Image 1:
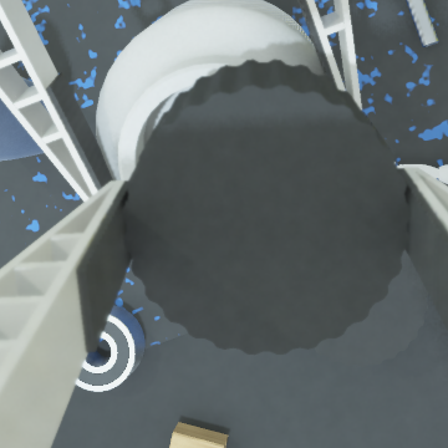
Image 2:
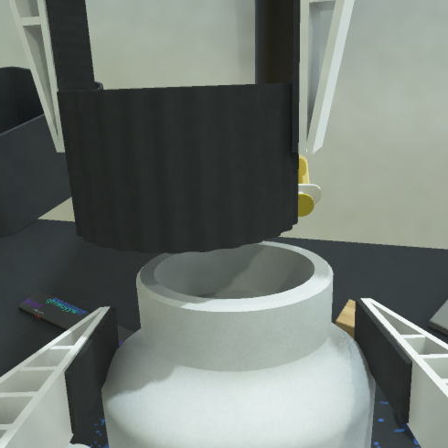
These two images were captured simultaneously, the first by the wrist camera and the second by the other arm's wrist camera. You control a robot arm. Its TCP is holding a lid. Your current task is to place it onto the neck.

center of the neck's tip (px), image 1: [215, 161]
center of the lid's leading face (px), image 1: [263, 175]
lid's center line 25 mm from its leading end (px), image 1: [265, 217]
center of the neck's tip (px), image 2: [234, 267]
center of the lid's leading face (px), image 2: [188, 219]
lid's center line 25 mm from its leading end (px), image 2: [181, 110]
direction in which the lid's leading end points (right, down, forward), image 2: [0.03, 0.94, 0.35]
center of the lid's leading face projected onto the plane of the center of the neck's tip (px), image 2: [191, 263]
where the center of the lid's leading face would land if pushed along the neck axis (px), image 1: [262, 161]
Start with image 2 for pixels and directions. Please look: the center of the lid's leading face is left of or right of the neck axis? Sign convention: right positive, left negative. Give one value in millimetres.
-10.4
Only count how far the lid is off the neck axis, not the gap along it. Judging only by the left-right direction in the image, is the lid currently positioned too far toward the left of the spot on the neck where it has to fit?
Yes
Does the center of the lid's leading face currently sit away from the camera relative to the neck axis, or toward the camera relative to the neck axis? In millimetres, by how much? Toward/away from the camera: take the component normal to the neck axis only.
away, 4.4 mm
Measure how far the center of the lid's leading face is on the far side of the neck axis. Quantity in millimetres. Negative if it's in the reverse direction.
+4.4
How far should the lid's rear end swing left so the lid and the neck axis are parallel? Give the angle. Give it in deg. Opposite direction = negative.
0
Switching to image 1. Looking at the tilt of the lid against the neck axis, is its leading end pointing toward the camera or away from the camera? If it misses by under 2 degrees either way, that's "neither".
neither
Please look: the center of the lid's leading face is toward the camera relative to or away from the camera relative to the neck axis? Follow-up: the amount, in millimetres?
toward, 0.8 mm
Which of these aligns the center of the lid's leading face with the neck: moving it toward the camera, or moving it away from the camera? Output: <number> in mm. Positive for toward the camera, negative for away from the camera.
-0.8
